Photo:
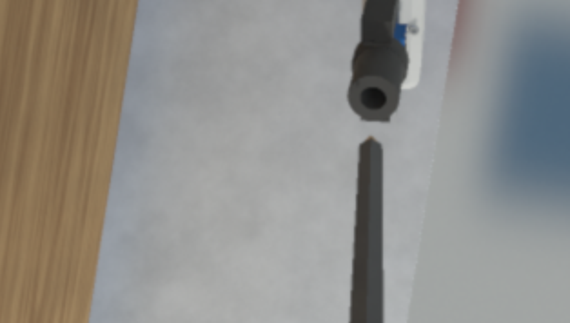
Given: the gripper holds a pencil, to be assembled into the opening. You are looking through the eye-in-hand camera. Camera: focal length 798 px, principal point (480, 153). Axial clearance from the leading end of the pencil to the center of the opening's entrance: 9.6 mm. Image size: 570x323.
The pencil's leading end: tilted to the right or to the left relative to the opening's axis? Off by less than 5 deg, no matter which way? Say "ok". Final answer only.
ok
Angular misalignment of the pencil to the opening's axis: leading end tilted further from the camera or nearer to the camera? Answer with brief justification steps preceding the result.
If it were straight, the pencil would be seen about 32° from end-on
It's seen about 24° from end-on
Its rear end leans 32 - 24 = 8° nearer to the camera, so its leading end points further from the camera
=> Further
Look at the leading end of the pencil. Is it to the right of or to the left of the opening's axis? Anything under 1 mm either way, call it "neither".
Right
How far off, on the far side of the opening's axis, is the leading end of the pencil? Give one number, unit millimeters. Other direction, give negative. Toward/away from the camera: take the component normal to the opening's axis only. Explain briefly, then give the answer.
Leading end at (371, 136), opening at (373, 98)
Gap along the axis ≈ 9.6 mm
Pushed straight in, it lands at (373, 122)
Its miss has a component of 23.2 px further from the camera
Scale that way ≈ 2.41 px/mm
Offset = 23.2 / 2.41 = 9.6 mm
=> +9.6
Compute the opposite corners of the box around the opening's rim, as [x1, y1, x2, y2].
[360, 86, 386, 110]
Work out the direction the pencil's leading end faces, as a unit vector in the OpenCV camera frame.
[-0.11, -0.42, 0.90]
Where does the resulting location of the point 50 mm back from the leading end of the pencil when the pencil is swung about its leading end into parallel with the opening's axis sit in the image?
(354, 223)
